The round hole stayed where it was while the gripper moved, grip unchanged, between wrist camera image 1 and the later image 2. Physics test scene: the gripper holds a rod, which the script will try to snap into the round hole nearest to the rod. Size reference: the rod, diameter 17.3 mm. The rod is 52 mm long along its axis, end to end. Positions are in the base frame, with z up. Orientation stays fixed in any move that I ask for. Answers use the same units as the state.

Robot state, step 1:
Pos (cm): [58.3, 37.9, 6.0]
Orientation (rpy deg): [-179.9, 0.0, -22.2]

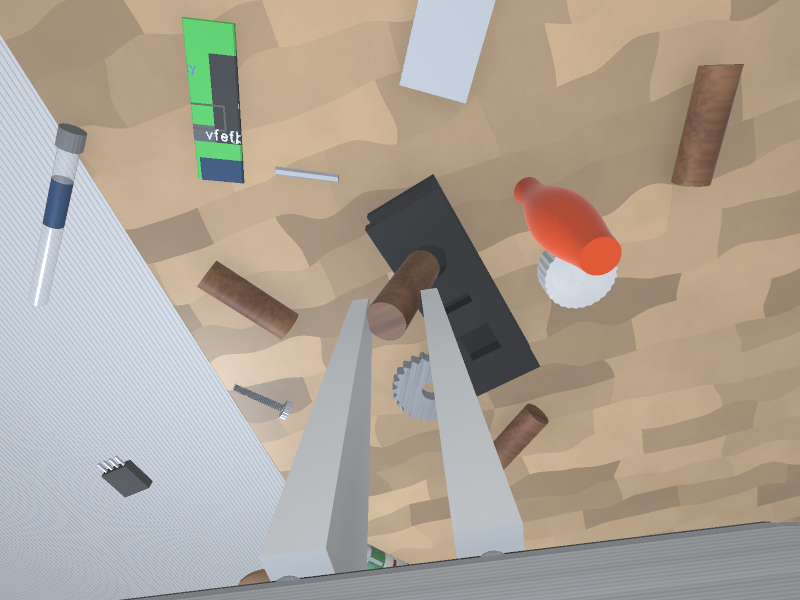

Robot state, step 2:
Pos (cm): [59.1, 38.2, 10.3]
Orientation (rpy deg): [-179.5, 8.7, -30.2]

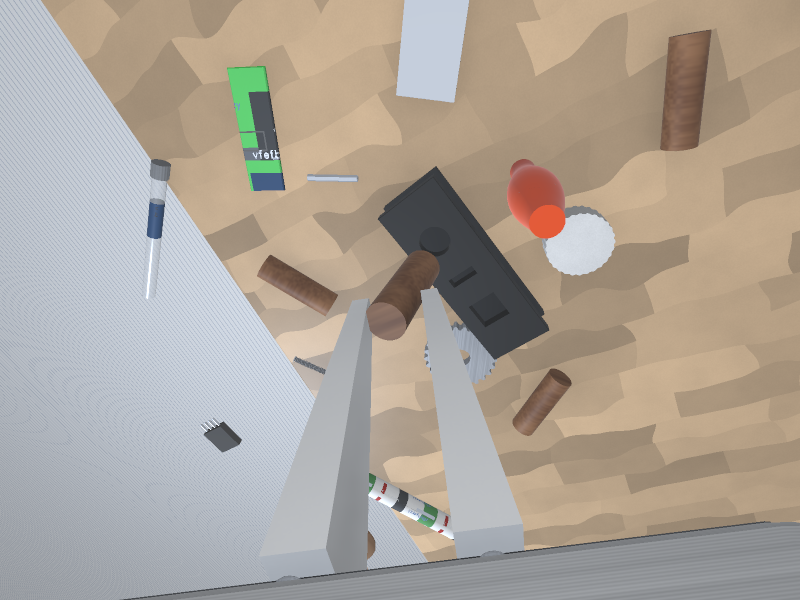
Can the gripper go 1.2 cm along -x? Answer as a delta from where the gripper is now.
[-1.2, 0.0, 0.0]
